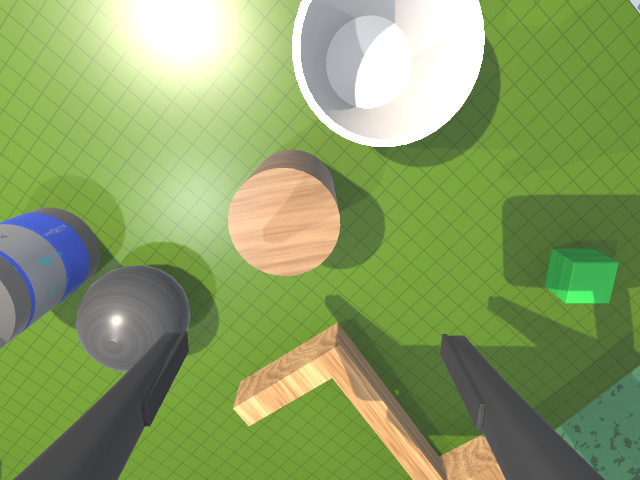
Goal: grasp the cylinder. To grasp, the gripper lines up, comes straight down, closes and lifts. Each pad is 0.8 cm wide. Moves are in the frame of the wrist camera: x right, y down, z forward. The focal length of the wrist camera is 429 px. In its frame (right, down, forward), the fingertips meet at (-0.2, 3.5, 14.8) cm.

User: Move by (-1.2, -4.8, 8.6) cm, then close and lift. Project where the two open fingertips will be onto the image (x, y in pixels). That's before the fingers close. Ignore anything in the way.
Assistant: (214, 214) and (373, 216)

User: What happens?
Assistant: It's held firmly, and lifts cleanly.

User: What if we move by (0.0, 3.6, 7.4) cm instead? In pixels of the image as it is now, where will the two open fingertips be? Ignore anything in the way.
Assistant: (232, 376) and (400, 378)

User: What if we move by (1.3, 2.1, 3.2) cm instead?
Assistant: (242, 372) and (450, 374)

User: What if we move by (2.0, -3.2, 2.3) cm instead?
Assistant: (256, 245) and (475, 248)

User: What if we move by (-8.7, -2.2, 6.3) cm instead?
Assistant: (49, 265) and (227, 267)
